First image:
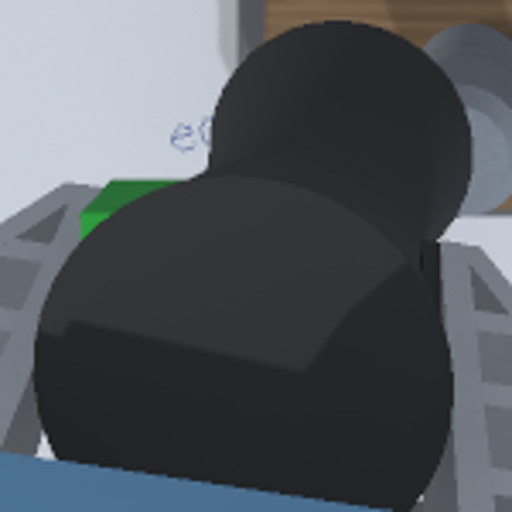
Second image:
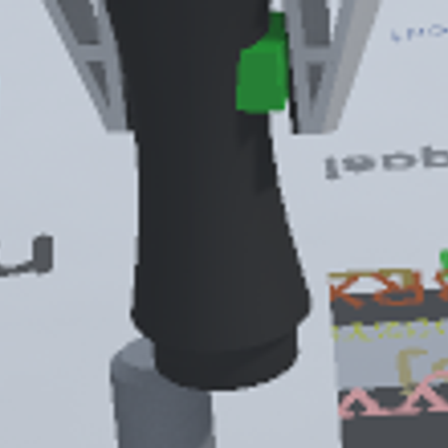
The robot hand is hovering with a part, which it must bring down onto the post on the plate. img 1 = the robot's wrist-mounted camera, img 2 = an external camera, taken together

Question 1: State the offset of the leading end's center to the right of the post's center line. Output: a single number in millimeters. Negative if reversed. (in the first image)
-12.0
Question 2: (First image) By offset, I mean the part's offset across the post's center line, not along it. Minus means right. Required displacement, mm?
-12.0 mm
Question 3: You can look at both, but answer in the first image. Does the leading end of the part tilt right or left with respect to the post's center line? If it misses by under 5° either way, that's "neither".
neither
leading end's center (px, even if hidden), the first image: [348, 132]
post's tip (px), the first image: [456, 156]
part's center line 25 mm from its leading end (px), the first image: [319, 198]
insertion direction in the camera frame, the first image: [0.12, -0.16, 0.98]
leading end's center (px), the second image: [226, 357]
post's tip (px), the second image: [157, 351]
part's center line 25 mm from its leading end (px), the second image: [210, 205]
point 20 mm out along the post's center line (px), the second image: [144, 231]
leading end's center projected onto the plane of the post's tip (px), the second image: [227, 364]
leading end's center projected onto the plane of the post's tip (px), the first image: [349, 129]
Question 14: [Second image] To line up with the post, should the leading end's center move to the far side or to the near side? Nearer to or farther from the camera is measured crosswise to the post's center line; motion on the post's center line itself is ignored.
far side
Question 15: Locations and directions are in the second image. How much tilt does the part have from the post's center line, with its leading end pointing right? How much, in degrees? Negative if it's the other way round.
1
